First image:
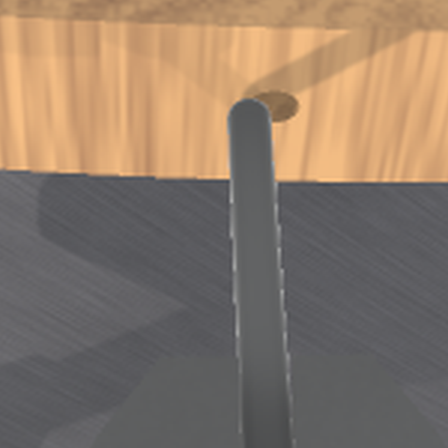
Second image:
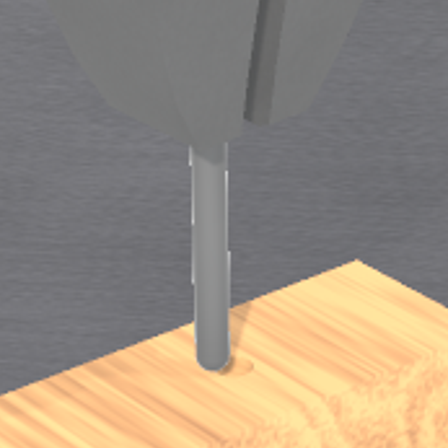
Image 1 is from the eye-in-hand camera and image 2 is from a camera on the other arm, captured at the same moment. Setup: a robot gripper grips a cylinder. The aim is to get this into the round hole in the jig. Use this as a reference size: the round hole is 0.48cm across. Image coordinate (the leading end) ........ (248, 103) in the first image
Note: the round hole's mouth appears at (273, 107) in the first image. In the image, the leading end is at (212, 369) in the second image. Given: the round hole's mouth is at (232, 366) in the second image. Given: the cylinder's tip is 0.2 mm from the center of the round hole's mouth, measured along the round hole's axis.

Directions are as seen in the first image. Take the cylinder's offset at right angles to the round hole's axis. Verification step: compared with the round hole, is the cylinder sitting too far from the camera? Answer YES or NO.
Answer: NO

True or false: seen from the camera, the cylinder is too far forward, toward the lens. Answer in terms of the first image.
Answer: True

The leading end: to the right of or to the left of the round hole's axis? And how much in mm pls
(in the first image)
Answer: left, 2 mm

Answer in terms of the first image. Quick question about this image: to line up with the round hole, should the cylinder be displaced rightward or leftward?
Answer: It should be displaced rightward.

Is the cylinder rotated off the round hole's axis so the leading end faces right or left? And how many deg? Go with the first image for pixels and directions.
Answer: left, 2.2°

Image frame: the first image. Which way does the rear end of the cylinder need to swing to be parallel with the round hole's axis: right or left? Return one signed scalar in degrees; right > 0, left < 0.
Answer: -2.2

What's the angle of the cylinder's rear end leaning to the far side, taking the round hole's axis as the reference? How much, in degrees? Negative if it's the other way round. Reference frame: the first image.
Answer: -2.9

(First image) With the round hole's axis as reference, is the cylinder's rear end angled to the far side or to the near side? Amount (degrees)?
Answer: near side, 2.9°
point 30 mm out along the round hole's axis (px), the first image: (279, 391)
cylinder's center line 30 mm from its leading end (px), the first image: (264, 380)
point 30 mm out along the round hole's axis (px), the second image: (230, 127)
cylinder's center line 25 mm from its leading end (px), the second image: (209, 165)
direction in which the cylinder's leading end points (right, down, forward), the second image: [0.03, 0.90, 0.44]
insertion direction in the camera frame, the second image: [0.03, 0.87, 0.49]
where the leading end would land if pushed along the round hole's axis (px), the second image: (212, 370)
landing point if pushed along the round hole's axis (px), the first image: (248, 102)
